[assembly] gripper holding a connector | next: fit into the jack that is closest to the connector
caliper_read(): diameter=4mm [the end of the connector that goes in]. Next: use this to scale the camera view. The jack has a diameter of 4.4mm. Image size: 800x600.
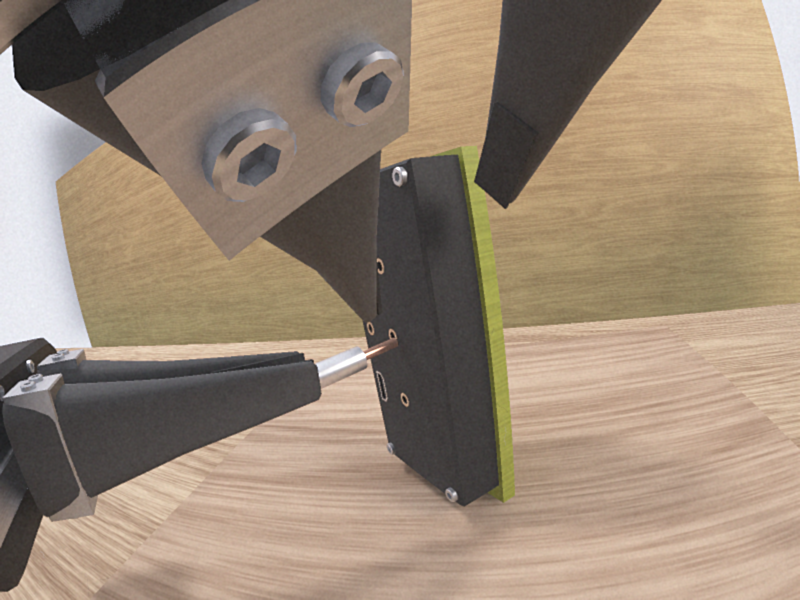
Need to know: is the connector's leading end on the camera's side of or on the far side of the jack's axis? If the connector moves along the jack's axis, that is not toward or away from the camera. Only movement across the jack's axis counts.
Camera's side
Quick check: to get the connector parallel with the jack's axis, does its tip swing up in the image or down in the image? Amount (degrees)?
4 degrees down
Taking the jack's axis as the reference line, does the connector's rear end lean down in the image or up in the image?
Down
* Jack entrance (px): (392, 336)
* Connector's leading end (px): (396, 341)
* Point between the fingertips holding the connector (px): (310, 373)
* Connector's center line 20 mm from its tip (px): (356, 359)
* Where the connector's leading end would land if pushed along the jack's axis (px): (399, 340)
